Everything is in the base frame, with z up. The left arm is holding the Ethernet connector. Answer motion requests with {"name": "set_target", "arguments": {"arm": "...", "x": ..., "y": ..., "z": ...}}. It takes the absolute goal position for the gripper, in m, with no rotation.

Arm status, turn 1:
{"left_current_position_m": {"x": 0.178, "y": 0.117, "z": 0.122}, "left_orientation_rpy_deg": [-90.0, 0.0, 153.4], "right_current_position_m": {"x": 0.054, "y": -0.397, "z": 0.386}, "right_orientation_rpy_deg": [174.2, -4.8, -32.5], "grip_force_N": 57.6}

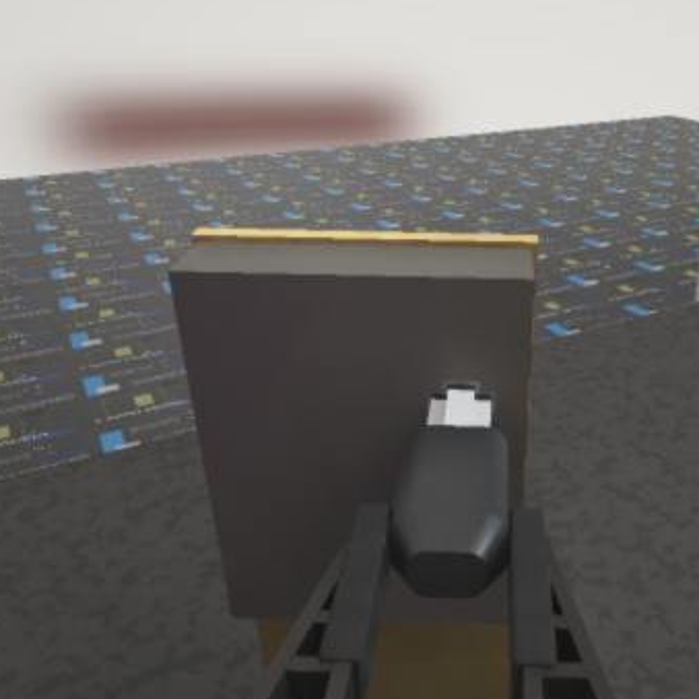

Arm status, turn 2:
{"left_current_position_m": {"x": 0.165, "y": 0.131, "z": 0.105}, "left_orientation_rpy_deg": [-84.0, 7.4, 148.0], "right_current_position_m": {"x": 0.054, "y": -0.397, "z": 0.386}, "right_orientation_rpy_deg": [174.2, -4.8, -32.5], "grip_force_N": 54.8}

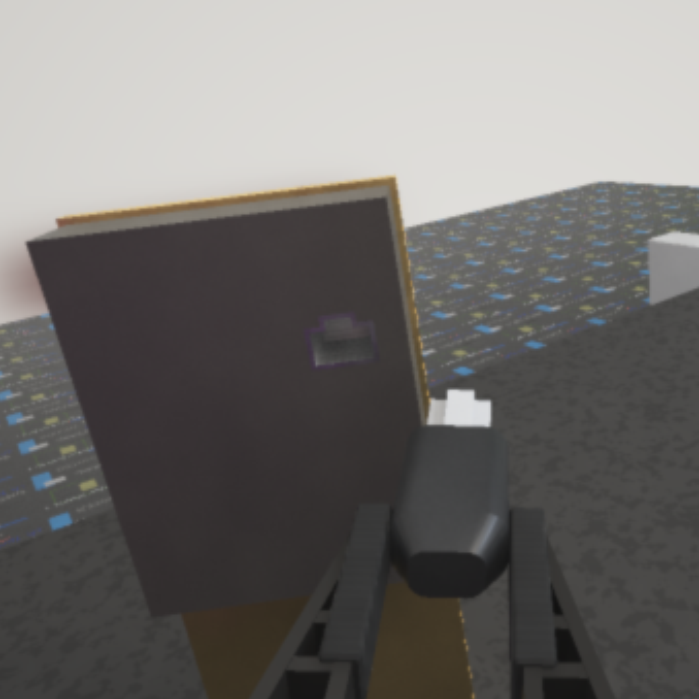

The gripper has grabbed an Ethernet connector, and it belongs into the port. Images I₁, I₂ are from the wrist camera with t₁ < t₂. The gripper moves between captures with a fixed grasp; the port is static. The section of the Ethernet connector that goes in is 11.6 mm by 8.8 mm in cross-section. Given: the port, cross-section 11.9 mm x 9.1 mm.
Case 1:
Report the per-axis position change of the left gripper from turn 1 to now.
{"x": -0.013, "y": 0.014, "z": -0.017}
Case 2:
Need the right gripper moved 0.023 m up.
{"name": "set_target", "arguments": {"arm": "right", "x": 0.054, "y": -0.397, "z": 0.409}}
